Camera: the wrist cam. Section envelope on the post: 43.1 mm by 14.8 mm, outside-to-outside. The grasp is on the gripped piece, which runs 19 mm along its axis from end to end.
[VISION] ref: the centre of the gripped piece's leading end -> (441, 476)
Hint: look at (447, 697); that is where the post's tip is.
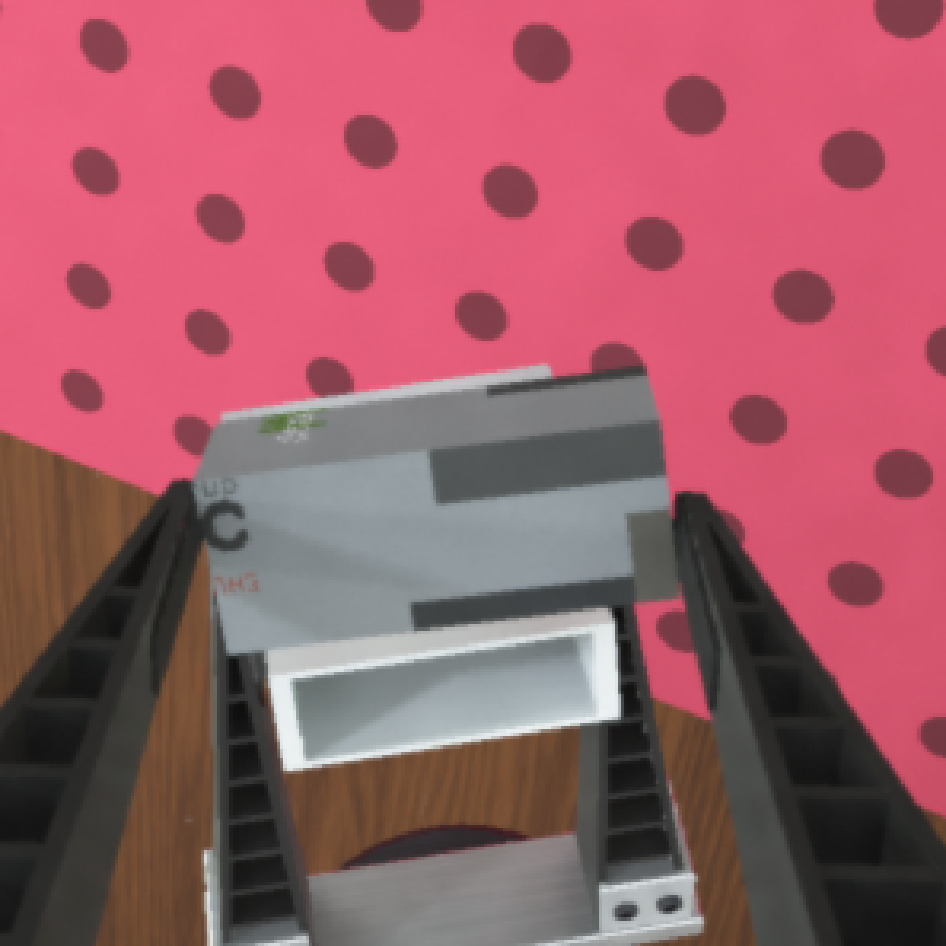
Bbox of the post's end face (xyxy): [268, 622, 620, 771]
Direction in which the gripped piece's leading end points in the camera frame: [0.03, -0.35, 0.94]
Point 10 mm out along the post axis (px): (458, 747)
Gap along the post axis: 4.7 mm
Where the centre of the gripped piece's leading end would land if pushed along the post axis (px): (436, 456)
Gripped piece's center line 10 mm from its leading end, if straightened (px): (453, 521)
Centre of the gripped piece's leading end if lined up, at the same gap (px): (452, 720)
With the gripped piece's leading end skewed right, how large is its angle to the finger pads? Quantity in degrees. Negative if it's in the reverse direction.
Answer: 1
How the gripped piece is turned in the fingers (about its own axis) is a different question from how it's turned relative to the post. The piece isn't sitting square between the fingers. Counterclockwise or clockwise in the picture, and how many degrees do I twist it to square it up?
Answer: Clockwise, 10°
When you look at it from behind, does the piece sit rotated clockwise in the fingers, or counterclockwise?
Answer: counterclockwise
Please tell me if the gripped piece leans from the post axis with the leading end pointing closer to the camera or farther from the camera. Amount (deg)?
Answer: 11° farther
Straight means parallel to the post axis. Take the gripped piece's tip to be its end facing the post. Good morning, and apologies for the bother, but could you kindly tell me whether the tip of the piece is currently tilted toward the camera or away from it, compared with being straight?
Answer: Away
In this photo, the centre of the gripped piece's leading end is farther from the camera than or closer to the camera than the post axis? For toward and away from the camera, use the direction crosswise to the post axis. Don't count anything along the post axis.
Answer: Closer
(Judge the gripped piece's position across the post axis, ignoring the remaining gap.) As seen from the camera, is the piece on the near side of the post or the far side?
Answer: near
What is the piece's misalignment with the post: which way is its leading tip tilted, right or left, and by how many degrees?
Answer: Right, 6 degrees
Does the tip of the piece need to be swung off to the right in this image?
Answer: No.
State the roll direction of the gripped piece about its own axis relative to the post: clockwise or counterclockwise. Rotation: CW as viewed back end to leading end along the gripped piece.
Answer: Counterclockwise
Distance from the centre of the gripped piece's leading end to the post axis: 34.7 mm
